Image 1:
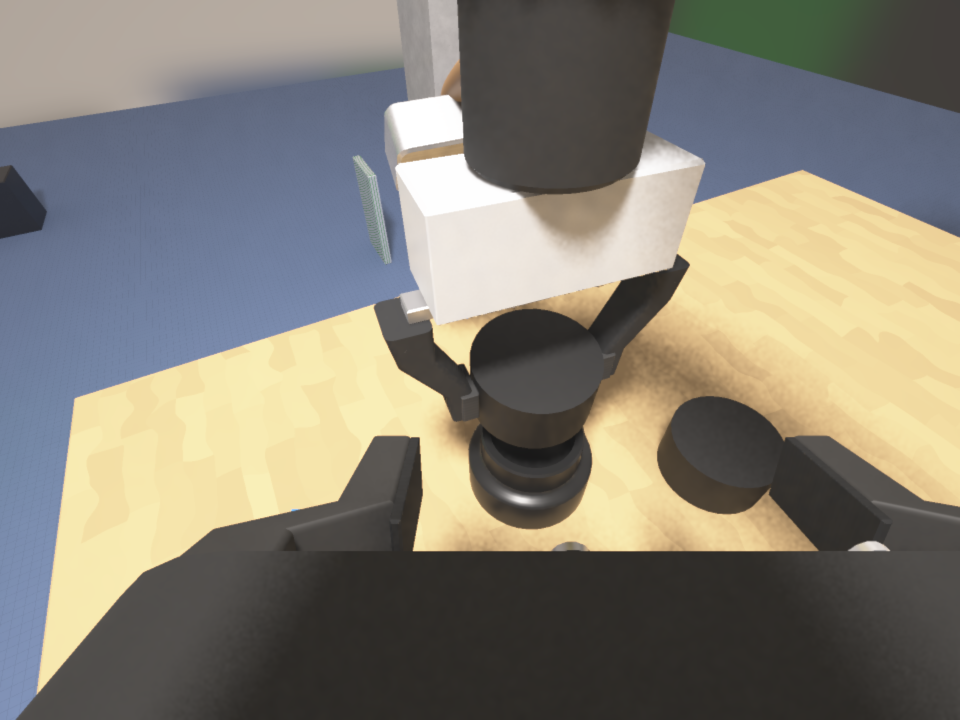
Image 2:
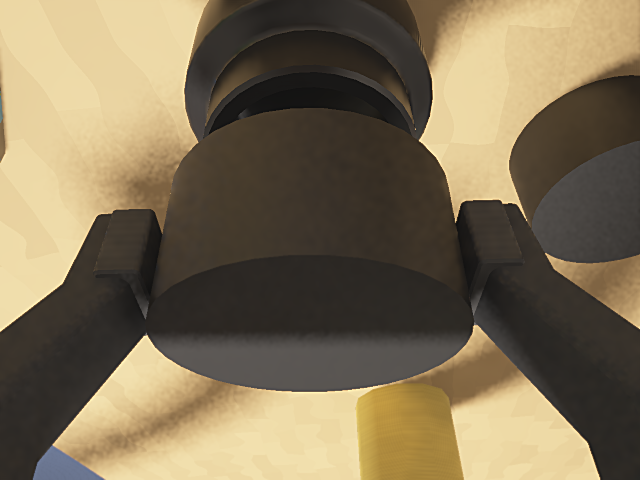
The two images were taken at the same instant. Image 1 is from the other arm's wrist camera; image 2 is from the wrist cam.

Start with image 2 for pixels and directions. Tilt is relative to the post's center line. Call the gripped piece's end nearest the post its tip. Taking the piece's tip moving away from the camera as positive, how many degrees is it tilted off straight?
-5°
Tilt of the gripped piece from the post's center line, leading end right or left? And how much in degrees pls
Right, 1 deg
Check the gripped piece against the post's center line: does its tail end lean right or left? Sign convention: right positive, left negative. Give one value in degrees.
-1
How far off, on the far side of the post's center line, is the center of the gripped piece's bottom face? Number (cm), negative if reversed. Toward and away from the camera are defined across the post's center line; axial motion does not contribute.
-0.60
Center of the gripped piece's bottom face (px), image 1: (530, 394)
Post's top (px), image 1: (532, 430)
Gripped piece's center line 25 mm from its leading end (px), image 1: (535, 363)
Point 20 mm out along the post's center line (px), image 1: (535, 406)
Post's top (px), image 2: (310, 162)
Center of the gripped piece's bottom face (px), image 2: (310, 211)
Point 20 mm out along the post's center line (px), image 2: (311, 222)
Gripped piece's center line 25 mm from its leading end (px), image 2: (310, 316)
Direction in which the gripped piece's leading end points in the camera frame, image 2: [-0.01, -0.83, 0.56]
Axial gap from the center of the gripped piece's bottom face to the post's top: 2.22 cm
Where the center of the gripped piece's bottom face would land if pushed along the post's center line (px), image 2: (309, 144)
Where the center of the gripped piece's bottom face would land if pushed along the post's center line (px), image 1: (527, 421)
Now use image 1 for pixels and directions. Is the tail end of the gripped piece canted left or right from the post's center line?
Right
